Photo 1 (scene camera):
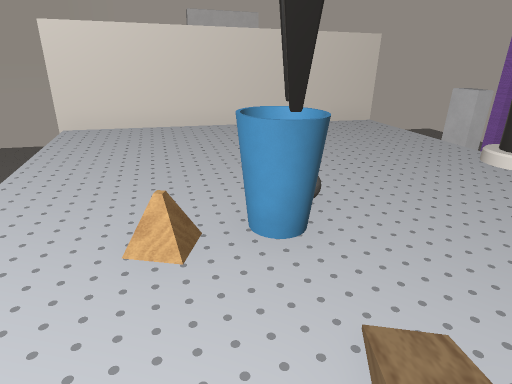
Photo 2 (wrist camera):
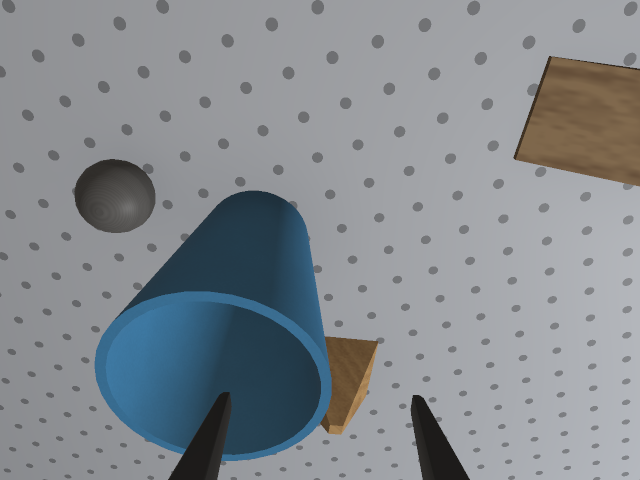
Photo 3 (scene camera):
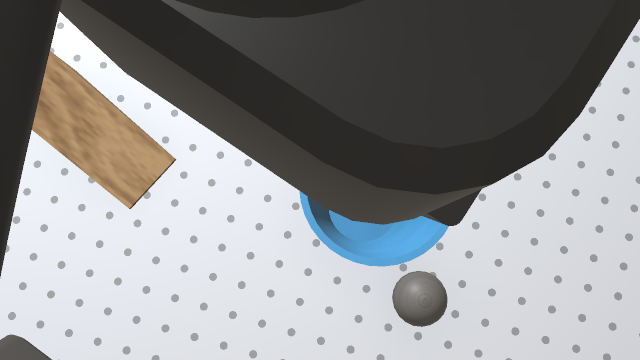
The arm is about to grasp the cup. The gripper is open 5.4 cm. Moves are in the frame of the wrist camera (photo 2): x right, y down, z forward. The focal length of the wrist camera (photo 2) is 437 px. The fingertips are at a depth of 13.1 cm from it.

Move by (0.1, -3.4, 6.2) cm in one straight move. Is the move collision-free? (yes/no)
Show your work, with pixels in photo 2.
Path of the gripper's tip: (321, 401) to (322, 271)
Height above the table: 11.0 cm to 4.0 cm
Nothing is in the way.
Answer: yes
